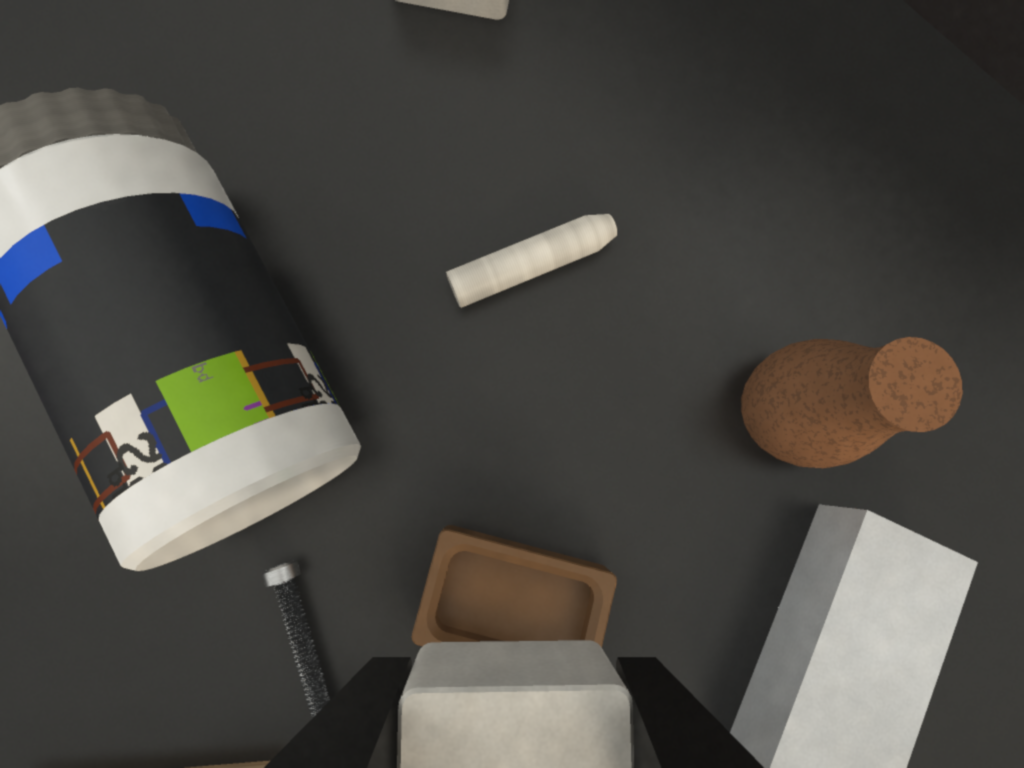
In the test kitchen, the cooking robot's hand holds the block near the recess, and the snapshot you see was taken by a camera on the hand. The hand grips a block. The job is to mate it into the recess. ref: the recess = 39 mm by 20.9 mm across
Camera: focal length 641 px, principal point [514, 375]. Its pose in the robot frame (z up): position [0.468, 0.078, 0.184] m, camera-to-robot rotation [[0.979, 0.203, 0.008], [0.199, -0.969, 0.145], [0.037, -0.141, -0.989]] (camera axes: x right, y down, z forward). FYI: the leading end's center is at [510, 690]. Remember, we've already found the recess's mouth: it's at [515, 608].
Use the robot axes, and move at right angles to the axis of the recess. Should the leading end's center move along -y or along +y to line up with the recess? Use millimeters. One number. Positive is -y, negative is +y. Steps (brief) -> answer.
Move right ≈ 2.4 mm, along [0.98, 0.20, 0.00]
Move down in the image ≈ -7.6 mm, along [0.20, -0.98, 0.00]
y: 2.4 × 0.2 + -7.6 × -0.98 = 7.9 mm
So: -7.9
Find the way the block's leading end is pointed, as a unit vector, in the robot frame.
[0.00, 0.00, -1.00]
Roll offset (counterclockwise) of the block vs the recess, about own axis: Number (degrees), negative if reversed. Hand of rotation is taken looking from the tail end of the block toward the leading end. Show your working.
Across its leading end, its midline runs from [420, 691] to [600, 688]
Matched to the recess, that would run from [423, 667] to [598, 713]
So it's rolled about 15° counterclockwise
So: 15
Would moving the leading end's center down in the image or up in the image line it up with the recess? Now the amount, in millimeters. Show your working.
Leading end at [510, 690], recess at [515, 608]
Gap along the axis ≈ 37.3 mm
Pushed straight in, it lands at [506, 639]
Its miss has a component of 31.0 px down in the image
Scale that way ≈ 4.09 px/mm
Offset = 31.0 / 4.09 = 7.6 mm
So: Up, 7.6 mm
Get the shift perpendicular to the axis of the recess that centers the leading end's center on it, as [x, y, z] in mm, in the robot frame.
[0.8, 7.9, 0.0]
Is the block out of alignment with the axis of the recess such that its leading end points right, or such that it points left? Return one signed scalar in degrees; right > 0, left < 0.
0
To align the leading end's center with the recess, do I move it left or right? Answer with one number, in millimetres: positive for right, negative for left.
2.4
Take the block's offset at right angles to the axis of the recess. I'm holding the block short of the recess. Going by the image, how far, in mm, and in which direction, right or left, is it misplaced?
2.4 mm, left
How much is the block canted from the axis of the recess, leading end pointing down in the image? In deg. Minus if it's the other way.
0
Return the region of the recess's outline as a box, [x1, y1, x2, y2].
[430, 548, 598, 669]
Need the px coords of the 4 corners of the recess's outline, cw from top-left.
[452, 548], [598, 587], [579, 669], [430, 630]
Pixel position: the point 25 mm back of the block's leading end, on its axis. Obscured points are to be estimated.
[516, 744]
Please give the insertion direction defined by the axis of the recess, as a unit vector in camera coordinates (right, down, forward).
[-0.04, 0.14, 0.99]
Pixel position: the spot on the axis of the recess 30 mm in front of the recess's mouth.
[521, 639]
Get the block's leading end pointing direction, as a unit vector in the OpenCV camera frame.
[-0.04, 0.14, 0.99]
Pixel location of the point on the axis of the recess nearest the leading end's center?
[522, 649]
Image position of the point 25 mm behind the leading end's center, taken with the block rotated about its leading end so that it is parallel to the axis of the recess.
[516, 744]
